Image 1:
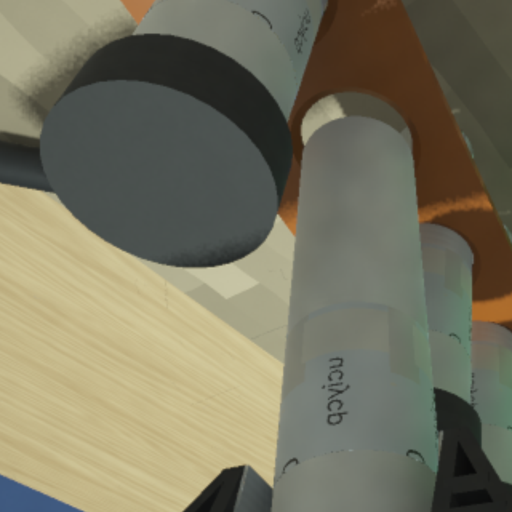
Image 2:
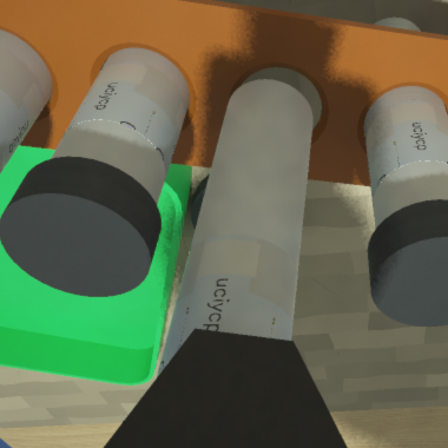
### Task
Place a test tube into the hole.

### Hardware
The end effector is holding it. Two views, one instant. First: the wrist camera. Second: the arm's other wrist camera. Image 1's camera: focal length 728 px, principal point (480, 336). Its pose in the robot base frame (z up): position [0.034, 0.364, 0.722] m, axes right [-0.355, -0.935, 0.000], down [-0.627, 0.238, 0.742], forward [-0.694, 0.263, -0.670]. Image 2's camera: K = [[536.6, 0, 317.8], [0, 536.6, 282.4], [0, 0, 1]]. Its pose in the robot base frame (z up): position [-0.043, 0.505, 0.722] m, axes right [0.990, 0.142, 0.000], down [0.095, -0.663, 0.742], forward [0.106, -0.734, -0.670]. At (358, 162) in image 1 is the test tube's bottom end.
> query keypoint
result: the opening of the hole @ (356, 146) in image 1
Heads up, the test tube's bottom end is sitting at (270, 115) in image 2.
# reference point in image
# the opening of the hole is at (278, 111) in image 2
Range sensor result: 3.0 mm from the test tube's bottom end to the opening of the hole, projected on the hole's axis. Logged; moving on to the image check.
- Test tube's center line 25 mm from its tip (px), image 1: (358, 235)
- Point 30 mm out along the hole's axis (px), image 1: (338, 234)
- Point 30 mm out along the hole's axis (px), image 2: (272, 175)
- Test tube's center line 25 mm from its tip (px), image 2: (259, 176)
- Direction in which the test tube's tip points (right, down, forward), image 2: [0.06, -0.80, 0.60]
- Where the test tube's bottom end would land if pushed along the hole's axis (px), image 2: (271, 110)
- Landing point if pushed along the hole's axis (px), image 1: (359, 154)
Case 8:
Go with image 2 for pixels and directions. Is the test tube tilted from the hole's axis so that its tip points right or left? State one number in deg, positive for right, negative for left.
2.4
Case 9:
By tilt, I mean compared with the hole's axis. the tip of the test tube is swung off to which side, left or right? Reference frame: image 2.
right
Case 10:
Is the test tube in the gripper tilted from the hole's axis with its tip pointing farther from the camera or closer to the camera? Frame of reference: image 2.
Closer
